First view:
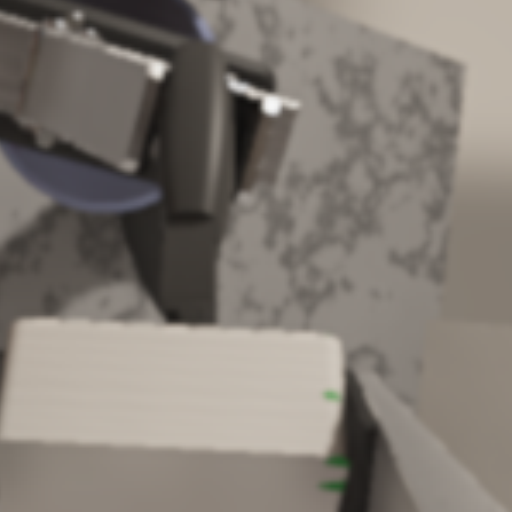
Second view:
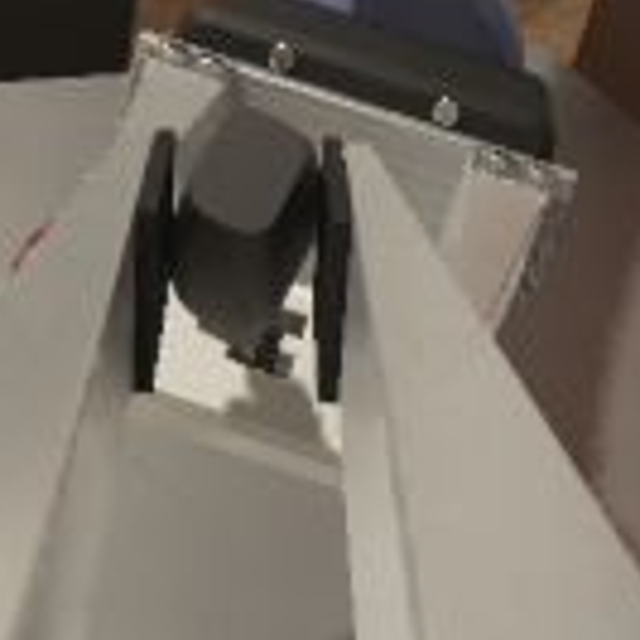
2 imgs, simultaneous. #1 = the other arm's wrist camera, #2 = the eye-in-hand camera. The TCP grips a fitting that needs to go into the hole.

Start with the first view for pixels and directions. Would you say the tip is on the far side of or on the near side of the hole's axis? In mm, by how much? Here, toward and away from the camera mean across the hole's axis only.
far side, 0.2 mm
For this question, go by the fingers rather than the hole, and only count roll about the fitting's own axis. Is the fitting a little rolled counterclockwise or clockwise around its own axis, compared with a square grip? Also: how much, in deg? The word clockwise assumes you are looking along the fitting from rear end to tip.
clockwise, 23 degrees
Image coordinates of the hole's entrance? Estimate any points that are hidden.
[161, 356]
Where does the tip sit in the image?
[189, 315]
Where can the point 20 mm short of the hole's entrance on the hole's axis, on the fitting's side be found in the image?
[168, 252]
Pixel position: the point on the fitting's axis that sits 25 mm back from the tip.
[194, 195]
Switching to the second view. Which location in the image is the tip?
[240, 316]
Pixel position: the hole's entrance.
[267, 337]
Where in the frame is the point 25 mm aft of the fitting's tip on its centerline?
[243, 266]
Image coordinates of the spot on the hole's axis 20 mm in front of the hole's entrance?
[272, 302]
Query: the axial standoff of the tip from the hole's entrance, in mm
7.8 mm
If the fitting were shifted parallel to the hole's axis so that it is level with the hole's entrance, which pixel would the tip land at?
[239, 329]
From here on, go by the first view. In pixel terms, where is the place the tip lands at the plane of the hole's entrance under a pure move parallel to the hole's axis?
[187, 358]
